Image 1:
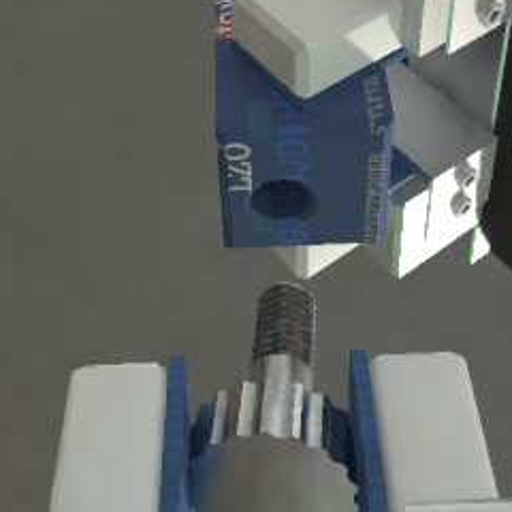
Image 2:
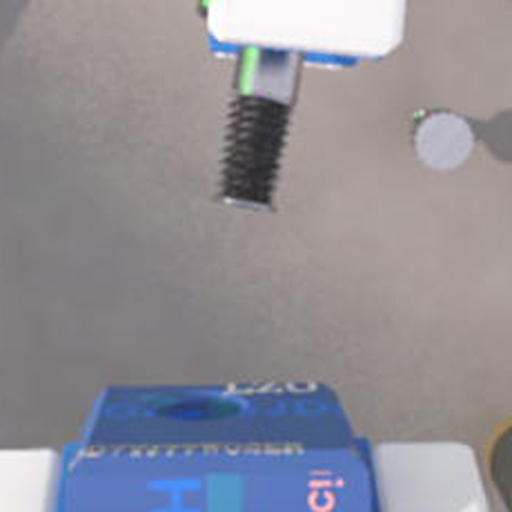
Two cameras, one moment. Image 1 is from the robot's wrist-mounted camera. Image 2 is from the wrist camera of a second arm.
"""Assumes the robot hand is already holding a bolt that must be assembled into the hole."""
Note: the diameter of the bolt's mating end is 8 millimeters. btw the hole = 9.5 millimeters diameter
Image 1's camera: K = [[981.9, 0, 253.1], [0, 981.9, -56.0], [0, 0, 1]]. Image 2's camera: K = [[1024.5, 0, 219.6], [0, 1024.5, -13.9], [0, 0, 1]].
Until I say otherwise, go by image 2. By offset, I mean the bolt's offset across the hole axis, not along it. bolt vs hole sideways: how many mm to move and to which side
5.6 mm, left
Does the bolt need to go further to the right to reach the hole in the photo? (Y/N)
N
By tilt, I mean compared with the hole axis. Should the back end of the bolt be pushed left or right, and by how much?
Left, 11°
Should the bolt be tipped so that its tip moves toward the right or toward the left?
Its tip should move toward the right.
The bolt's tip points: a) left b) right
a
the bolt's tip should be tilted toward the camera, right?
no
